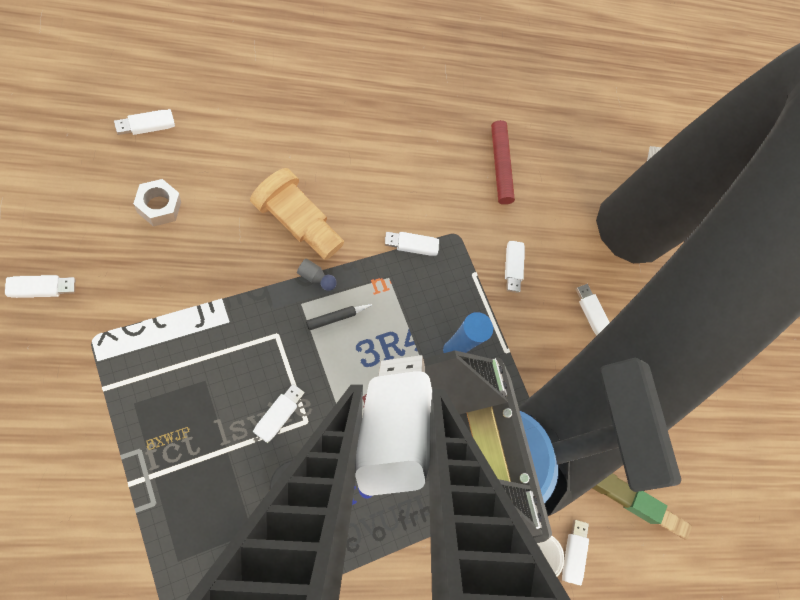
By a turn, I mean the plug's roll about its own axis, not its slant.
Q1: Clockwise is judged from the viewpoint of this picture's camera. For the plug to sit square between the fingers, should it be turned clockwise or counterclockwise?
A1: clockwise

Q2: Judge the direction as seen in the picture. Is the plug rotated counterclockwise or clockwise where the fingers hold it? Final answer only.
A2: counterclockwise
